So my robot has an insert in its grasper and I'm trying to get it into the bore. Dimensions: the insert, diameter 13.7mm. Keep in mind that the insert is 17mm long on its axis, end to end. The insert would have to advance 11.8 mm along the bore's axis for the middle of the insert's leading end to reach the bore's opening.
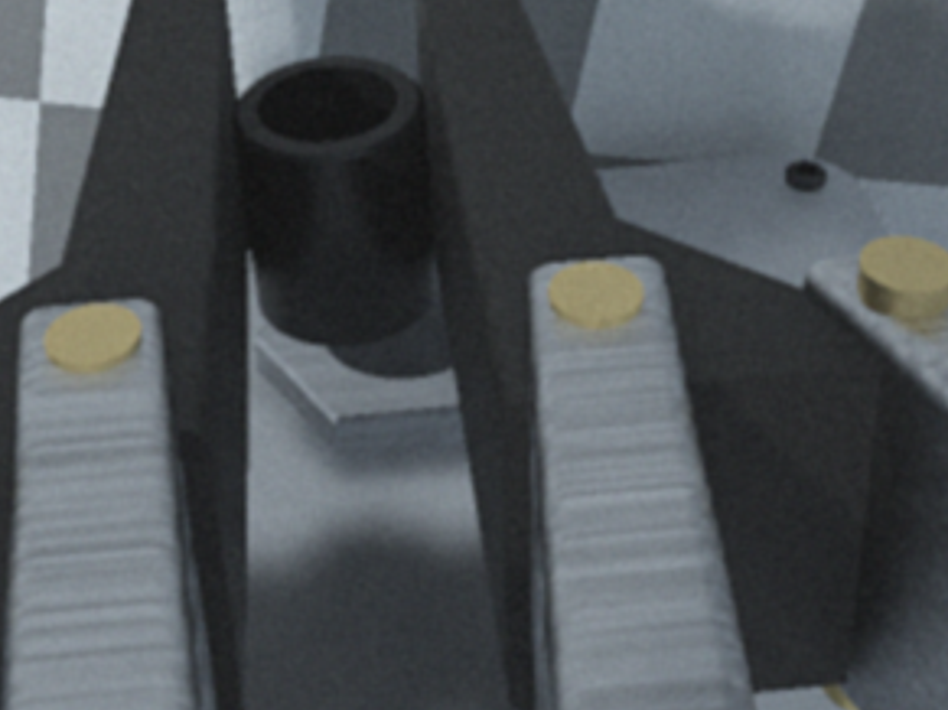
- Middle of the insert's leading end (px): [347, 286]
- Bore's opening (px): [405, 322]
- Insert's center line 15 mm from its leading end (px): [329, 120]
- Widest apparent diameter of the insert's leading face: 181 px
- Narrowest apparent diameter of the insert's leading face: 114 px
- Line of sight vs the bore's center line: 51 degrees
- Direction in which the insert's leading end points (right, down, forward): [0.07, 0.87, 0.50]
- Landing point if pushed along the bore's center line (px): [358, 406]
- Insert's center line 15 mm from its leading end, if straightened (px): [331, 118]
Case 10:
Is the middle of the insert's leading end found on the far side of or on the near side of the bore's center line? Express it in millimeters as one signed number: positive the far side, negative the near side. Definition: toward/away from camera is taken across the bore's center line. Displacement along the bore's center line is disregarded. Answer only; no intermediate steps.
-10.0
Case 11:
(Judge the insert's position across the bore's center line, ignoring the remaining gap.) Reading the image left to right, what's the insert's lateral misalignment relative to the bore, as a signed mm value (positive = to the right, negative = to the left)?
-4.4 mm
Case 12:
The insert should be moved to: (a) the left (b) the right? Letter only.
b
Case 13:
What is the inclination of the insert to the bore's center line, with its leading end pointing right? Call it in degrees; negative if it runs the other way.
1
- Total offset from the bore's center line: 10.9 mm
